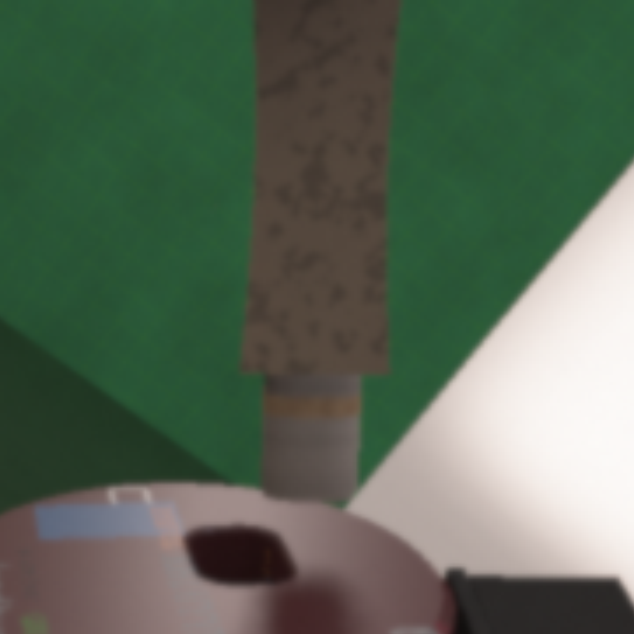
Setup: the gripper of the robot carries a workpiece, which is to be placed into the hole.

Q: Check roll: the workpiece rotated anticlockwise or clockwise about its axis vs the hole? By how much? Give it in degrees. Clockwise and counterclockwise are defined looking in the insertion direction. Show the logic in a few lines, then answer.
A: Across its tip, its midline runs from (263, 487) to (351, 489)
Matched to the hole, that would run from (264, 489) to (350, 487)
So it's rolled about 12° clockwise
Answer: 12 deg clockwise
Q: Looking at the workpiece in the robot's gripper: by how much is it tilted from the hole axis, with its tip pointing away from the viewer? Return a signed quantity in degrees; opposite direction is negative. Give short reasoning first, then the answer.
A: If it were straight, the workpiece would be seen about 69° from end-on
It's seen about 79° from end-on
Its back end leans 79 - 69 = 10° away from the viewer, so its tip points toward the viewer
Answer: -10
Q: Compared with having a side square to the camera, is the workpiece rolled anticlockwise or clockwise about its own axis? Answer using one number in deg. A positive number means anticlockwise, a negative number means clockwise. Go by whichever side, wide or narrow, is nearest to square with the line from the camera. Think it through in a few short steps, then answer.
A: Across its tip, its midline runs from (263, 487) to (351, 489)
Square to the camera, that would run from (263, 487) to (352, 489)
So it's rolled about 2° anticlockwise
Answer: 2
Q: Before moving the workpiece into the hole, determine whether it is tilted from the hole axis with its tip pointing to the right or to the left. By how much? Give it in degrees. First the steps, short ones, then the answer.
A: Tip at (307, 488)
30 mm back along its center line: (319, 127)
If it were straight, that would be at (332, 131)
The difference has a component of 11.4 px to the left
At about 12.66 px/mm, that's 11.4 / 12.66 = 0.9 mm
Its back end leans asin(0.9 / 30) = 2° that way, so its tip points to the right
Answer: 2 deg right
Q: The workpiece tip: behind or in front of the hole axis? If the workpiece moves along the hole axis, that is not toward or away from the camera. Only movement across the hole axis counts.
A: Behind
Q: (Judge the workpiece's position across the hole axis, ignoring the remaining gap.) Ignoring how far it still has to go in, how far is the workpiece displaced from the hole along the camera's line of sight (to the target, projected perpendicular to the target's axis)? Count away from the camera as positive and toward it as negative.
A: +1.6 mm
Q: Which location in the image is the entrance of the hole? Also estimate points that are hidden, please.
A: (238, 553)
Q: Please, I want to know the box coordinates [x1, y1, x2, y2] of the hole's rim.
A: [187, 526, 292, 584]
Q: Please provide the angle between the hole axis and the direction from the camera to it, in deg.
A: 66
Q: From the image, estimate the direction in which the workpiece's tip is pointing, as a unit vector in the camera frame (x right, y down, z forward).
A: [0.01, 0.97, 0.25]
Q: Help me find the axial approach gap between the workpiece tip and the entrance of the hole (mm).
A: 5.8
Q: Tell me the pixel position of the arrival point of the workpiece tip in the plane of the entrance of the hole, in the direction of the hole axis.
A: (303, 550)
